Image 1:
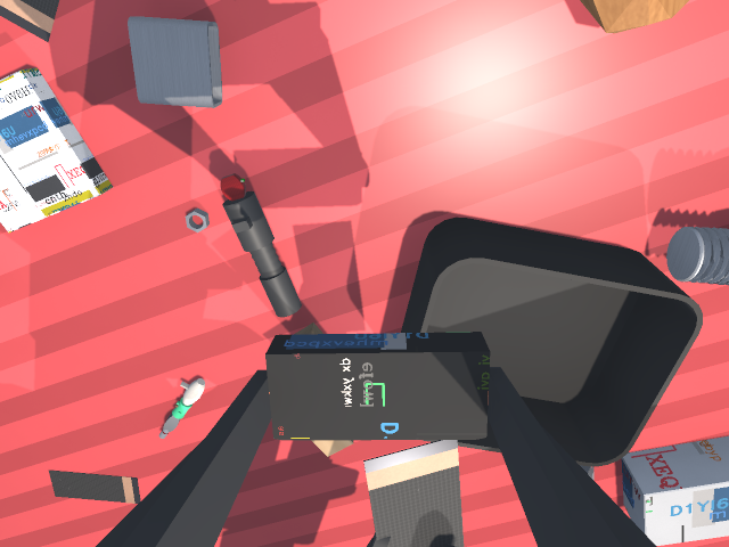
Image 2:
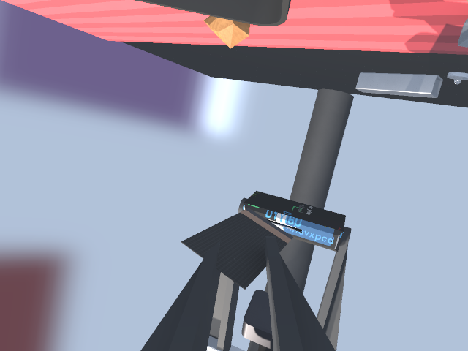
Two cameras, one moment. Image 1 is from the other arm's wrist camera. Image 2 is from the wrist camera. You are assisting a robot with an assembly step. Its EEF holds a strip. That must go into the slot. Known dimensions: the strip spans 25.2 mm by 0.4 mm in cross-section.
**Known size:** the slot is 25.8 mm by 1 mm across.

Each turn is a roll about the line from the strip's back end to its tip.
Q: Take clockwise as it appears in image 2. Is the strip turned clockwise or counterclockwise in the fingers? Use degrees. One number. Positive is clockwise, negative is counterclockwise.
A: 29
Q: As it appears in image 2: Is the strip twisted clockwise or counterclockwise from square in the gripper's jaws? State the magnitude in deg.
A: clockwise, 29°
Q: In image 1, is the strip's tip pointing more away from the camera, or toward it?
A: toward
